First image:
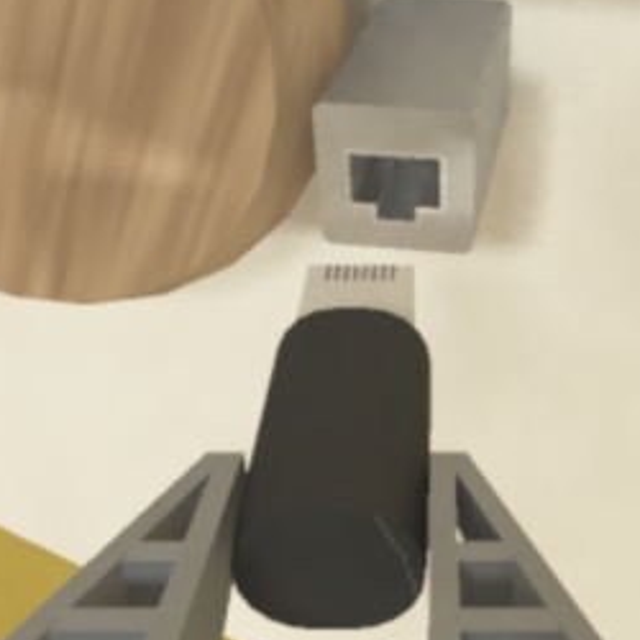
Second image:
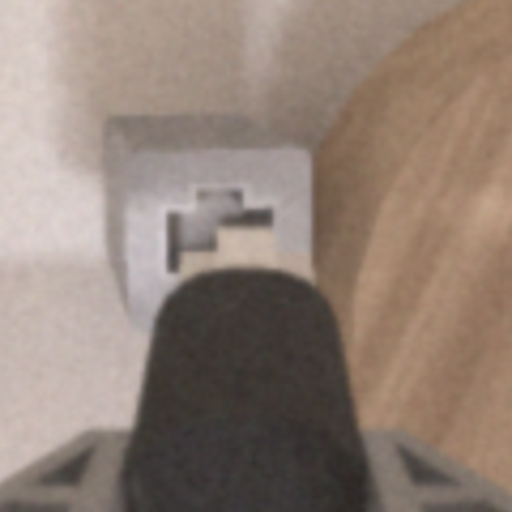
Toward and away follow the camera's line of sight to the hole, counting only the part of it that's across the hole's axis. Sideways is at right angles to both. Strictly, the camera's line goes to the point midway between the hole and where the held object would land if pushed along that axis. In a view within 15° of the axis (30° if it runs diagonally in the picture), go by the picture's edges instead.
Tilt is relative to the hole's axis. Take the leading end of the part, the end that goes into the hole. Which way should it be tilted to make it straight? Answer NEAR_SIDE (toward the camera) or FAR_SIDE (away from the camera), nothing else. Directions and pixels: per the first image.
NEAR_SIDE
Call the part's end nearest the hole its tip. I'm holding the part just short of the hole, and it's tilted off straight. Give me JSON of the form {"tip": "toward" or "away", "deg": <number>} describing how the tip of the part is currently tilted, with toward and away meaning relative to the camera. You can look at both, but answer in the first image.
{"tip": "away", "deg": 8}
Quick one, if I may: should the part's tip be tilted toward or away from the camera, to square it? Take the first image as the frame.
Toward
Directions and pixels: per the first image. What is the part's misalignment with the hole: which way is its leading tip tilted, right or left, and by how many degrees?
Left, 7 degrees
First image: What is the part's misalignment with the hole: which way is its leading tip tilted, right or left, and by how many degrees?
Left, 7 degrees
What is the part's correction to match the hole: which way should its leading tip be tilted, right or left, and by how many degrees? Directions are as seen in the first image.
Right, 7 degrees
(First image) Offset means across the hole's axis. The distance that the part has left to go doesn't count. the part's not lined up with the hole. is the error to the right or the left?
to the right
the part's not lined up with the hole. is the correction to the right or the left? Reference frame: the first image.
to the left
